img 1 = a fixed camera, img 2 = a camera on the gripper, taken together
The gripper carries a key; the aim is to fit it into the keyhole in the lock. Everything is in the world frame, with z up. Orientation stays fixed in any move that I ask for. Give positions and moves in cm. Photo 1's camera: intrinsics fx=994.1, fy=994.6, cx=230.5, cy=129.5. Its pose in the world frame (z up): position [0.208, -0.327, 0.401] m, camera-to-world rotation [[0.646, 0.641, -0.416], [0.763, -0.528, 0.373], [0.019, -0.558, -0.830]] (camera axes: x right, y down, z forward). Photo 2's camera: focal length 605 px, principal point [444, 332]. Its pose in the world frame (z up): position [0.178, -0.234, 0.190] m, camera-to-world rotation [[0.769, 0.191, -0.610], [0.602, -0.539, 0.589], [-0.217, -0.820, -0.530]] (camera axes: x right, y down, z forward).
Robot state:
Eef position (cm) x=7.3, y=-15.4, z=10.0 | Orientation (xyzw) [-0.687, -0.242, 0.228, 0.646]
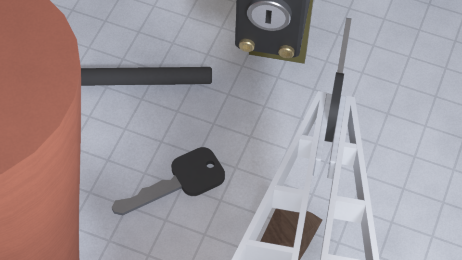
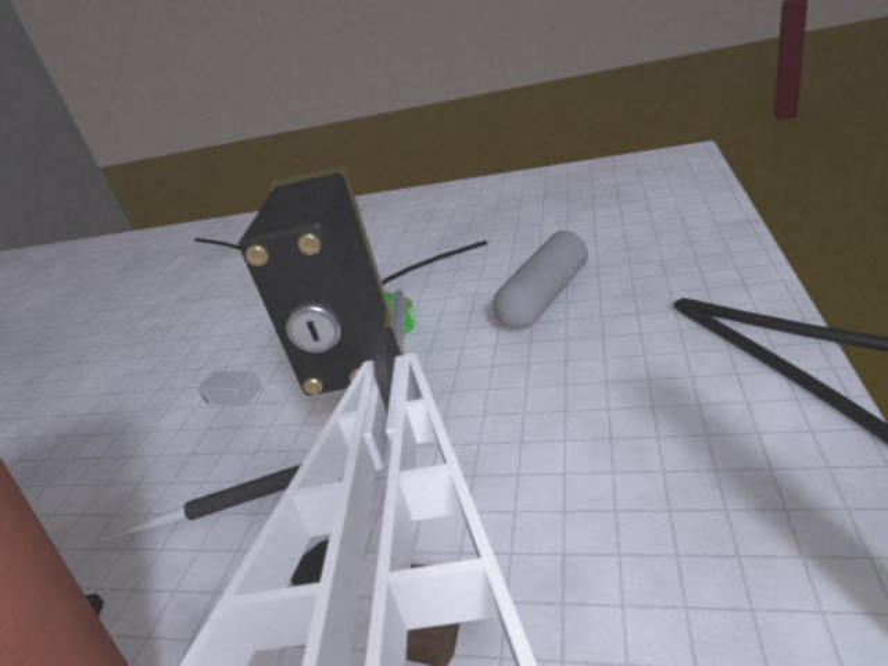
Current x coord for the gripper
7.3 cm

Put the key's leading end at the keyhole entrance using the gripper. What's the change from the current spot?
x=-2.5, y=-2.0, z=-0.6
